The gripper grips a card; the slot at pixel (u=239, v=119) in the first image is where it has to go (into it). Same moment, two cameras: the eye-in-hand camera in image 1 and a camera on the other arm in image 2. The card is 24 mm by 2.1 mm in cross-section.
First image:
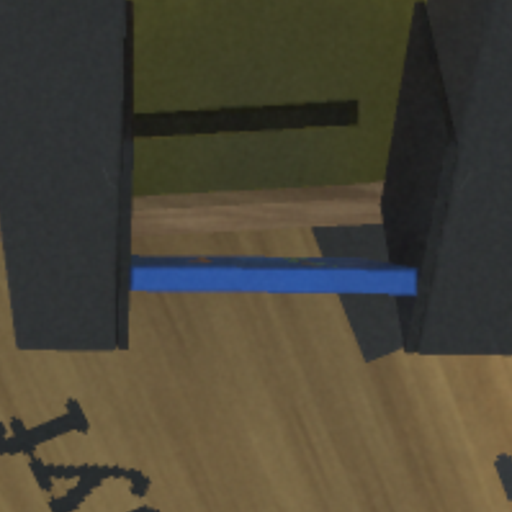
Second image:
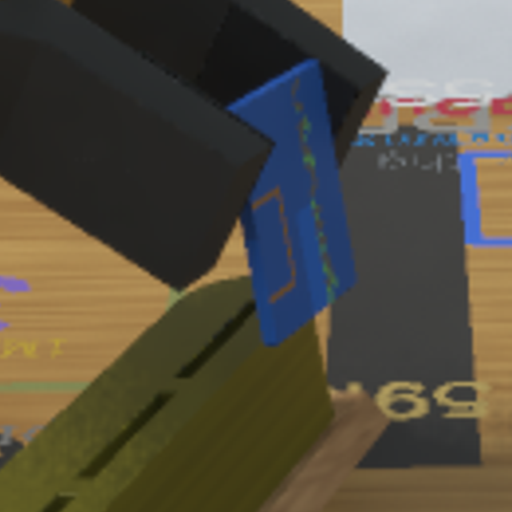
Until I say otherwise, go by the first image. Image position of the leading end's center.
[242, 266]

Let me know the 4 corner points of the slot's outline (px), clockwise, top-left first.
[122, 114], [358, 100], [359, 124], [123, 138]

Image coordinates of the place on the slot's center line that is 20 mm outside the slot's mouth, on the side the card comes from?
[242, 109]

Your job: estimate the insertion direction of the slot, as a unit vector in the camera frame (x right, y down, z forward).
[0.09, -0.21, 0.97]

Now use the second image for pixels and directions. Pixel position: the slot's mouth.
[219, 338]

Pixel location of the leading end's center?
[312, 314]

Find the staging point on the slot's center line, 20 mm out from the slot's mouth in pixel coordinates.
[189, 203]

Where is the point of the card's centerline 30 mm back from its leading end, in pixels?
[273, 99]

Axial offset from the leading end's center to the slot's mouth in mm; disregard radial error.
4 mm

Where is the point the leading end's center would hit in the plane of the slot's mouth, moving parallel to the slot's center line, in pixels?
[317, 337]

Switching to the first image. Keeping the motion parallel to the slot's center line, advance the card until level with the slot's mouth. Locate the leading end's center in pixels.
[241, 265]

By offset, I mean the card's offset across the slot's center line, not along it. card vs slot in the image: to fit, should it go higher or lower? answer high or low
high

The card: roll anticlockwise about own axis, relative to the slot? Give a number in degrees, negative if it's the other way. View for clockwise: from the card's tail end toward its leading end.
-4

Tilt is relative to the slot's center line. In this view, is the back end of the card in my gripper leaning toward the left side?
No

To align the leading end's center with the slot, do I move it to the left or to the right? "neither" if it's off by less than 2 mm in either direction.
neither

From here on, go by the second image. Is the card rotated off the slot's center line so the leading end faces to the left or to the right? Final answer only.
left

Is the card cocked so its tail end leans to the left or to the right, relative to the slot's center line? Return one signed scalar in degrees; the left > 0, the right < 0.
-2
